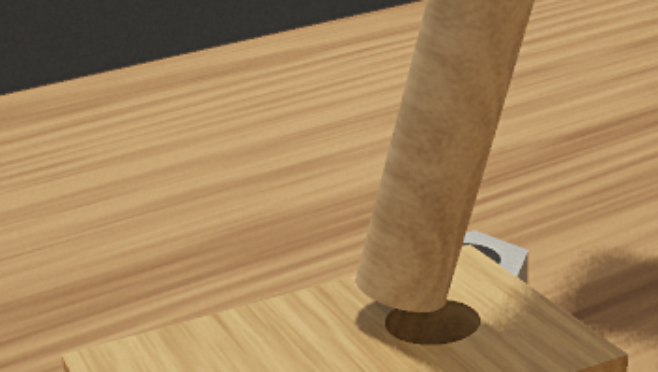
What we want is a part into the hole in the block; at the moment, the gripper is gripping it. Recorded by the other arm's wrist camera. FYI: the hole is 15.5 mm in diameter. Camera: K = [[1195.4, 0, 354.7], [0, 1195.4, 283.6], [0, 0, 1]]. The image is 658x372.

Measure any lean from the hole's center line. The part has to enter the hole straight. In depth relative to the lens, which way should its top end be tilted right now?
Toward the lens
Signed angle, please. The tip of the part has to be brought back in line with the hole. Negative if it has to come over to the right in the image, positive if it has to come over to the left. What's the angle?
-17°
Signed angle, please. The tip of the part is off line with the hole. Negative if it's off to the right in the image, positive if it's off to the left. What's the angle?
17°
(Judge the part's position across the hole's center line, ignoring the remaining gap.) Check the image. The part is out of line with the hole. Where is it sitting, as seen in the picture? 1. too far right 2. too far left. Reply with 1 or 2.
2
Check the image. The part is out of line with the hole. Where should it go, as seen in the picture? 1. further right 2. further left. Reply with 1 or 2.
1
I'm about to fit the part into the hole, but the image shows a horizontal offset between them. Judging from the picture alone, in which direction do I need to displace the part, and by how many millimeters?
Right, 4.9 mm.
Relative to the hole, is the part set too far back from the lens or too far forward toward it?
Too far back from the lens, 3.3 mm.
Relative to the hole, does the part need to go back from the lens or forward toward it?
Forward toward the lens, 3.3 mm.
